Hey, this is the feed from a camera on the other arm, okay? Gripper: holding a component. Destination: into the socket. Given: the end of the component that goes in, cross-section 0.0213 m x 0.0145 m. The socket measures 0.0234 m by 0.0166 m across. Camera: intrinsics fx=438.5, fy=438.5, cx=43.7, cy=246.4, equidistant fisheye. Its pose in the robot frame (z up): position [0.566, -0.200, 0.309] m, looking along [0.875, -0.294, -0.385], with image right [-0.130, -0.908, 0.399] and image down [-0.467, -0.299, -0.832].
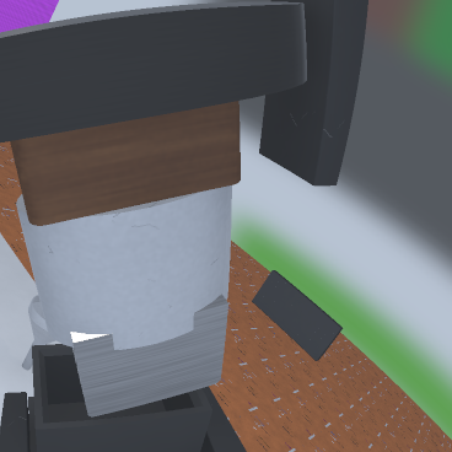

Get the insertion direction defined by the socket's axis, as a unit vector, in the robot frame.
[-0.07, -0.43, -0.90]
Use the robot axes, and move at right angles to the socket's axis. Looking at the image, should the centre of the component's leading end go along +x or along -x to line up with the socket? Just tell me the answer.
+x
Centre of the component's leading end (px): (143, 370)
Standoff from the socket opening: 2.4 mm
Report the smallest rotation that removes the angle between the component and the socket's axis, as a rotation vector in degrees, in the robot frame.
[9, 4, -3]
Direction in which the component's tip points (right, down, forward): [0.19, 0.84, 0.50]
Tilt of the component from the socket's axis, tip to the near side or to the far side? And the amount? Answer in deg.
Far side, 8°
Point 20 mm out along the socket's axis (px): (122, 273)
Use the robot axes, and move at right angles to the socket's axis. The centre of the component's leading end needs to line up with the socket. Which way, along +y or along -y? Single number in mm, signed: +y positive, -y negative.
3.7
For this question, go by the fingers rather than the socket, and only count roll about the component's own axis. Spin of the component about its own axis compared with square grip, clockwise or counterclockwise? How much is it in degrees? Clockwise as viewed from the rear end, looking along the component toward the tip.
0°
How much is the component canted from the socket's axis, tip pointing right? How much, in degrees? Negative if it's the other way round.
7
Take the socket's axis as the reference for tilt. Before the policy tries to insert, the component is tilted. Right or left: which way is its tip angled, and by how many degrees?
Right, 7 degrees
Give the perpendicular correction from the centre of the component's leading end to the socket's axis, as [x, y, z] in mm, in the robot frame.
[2.0, 3.7, -1.9]
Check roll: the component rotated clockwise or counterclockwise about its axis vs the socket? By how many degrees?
Counterclockwise, 3°
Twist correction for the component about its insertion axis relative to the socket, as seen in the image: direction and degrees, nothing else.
clockwise 3°
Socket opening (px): (115, 377)
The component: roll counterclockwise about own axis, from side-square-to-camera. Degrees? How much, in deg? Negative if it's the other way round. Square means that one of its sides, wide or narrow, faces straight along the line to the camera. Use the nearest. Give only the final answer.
13
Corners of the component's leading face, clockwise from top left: (77, 356), (186, 328), (216, 383), (92, 417)
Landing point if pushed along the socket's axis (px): (142, 381)
